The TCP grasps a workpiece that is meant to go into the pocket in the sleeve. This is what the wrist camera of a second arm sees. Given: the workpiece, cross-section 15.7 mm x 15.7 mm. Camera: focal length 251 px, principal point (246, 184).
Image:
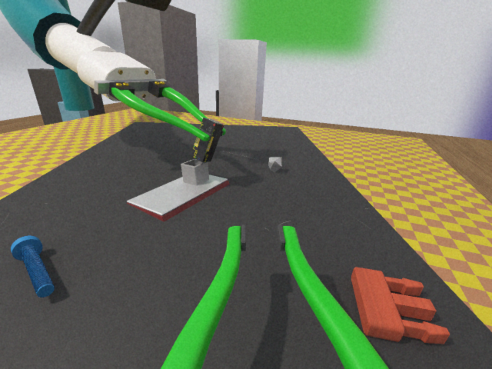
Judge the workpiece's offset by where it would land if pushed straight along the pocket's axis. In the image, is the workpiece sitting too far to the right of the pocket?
Yes
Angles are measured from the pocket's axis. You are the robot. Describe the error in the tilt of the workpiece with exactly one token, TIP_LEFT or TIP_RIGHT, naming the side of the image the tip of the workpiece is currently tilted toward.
TIP_LEFT
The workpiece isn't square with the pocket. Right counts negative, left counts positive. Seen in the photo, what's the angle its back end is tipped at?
-24°
